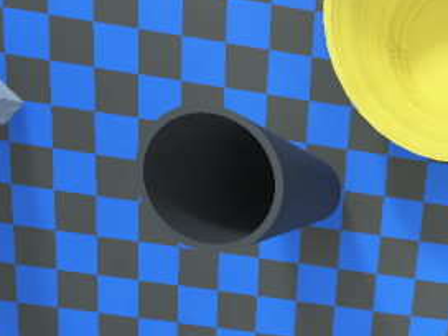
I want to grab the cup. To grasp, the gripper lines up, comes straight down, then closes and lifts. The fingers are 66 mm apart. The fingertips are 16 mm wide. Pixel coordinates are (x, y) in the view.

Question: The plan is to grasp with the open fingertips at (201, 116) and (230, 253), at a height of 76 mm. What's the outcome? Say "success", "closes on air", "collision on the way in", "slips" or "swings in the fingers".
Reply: success
